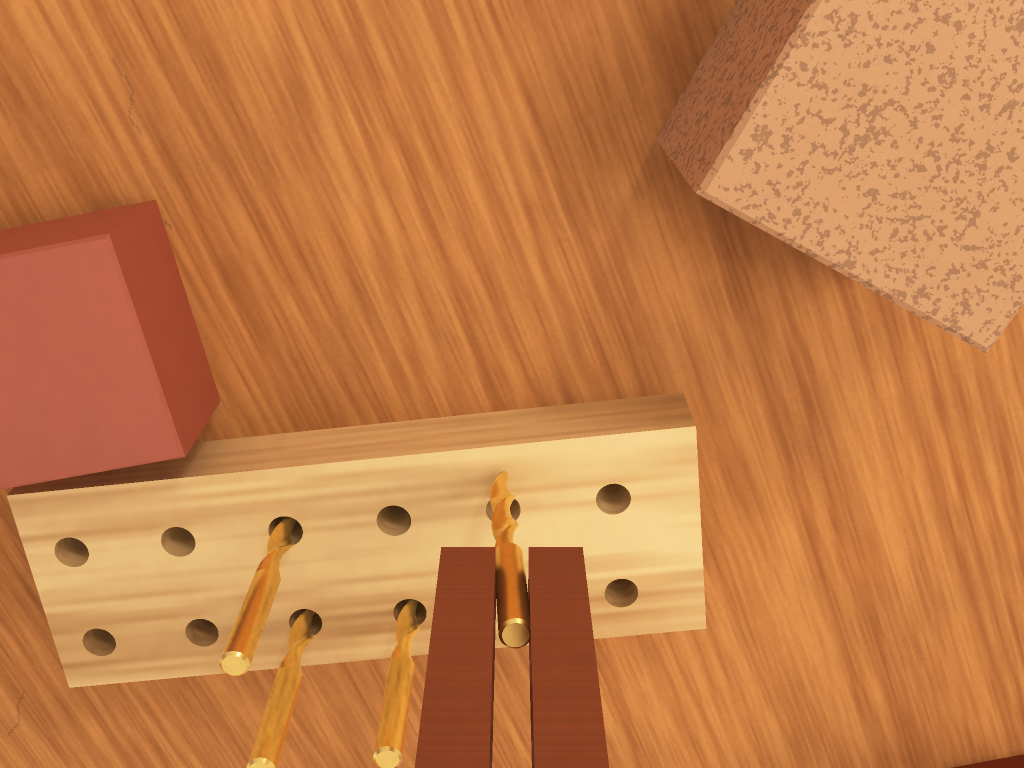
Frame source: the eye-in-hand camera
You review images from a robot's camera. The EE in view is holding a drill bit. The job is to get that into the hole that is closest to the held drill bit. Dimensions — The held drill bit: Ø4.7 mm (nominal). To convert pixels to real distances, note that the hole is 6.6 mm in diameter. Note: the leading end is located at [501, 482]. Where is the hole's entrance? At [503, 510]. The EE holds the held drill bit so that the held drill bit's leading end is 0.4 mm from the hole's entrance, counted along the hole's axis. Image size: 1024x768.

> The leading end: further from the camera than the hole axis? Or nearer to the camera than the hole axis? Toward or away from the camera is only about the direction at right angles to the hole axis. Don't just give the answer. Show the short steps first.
Leading end at [501, 482], hole at [503, 510]
Gap along the axis ≈ 0.4 mm
Pushed straight in, it lands at [501, 481]
Its miss has a component of 28.9 px nearer to the camera
Scale that way ≈ 4.71 px/mm
Offset = 28.9 / 4.71 = 6.1 mm
Final answer: Nearer

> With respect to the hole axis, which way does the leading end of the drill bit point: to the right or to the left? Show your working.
Leading end at [501, 482]
50 mm back along its center line: [514, 617]
If it were straight, that would be at [498, 643]
The difference has a component of 15.3 px to the right
At about 6.99 px/mm, that's 15.3 / 6.99 = 2.2 mm
Its rear end leans asin(2.2 / 50) = 3° that way, so its leading end points to the left
Final answer: Left

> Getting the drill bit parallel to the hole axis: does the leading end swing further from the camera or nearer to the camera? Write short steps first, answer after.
Leading end at [501, 482]
50 mm back along its center line: [514, 617]
If it were straight, that would be at [498, 643]
The difference has a component of 25.3 px nearer to the camera
At about 5.86 px/mm, that's 25.3 / 5.86 = 4.3 mm
Its rear end leans asin(4.3 / 50) = 5° that way, so its leading end points further from the camera
Final answer: Nearer

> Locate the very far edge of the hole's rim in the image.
[502, 525]

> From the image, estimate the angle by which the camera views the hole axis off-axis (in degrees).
29 degrees

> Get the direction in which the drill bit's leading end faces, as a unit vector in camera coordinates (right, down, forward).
[-0.05, -0.30, 0.95]

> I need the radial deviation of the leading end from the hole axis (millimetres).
6.2 mm
